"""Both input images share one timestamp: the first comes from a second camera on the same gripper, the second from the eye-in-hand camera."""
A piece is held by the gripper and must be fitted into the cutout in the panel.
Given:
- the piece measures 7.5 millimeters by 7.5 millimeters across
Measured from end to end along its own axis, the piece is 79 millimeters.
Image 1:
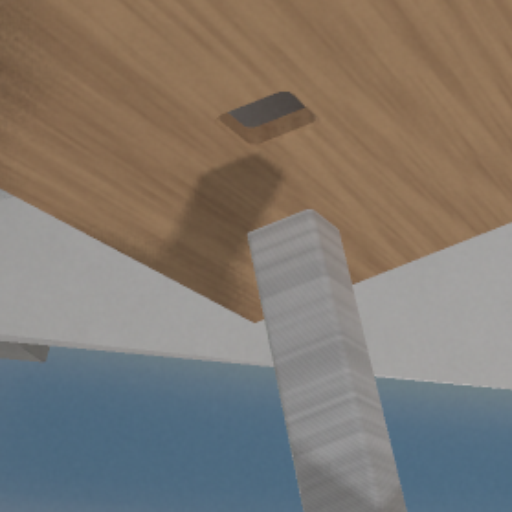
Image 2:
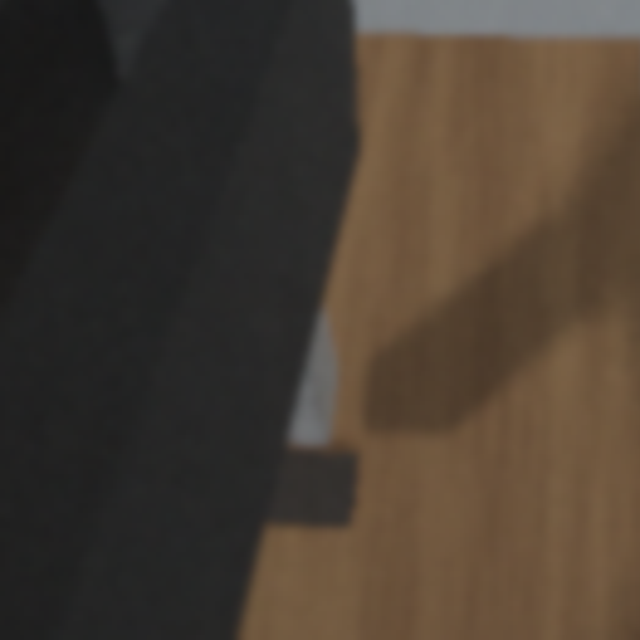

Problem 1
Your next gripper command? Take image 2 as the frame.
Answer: It's lined up and straight, so slide it straight in.
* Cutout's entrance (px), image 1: (269, 121)
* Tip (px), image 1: (294, 232)
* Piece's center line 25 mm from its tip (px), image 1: (343, 455)
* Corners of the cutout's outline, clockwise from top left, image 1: (215, 119), (286, 91), (320, 123), (252, 149)
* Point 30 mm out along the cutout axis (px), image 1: (323, 368)
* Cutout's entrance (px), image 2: (305, 479)
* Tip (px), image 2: (284, 400)
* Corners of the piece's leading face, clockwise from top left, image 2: (241, 355), (339, 362), (329, 445), (229, 438)
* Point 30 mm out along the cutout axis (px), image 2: (256, 300)
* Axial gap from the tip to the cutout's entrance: 14.1 mm
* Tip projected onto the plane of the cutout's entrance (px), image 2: (306, 477)
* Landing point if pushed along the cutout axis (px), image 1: (269, 122)
